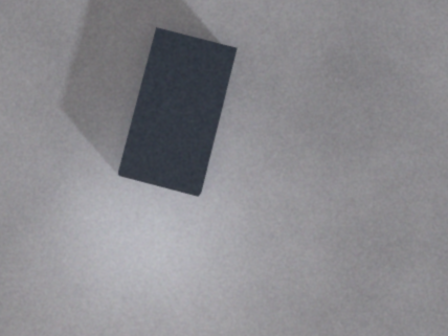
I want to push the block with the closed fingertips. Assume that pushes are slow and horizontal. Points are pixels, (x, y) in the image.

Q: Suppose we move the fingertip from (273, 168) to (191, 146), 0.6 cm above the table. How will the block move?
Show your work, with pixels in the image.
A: In the image, it goes mostly left.
The center of mass is at (177, 112).
The push's line passes below the center of mass.
Pushing left, below the center of mass, turns it clockwise.
Answer: It slides, and turns clockwise by about 30° (seen from above).
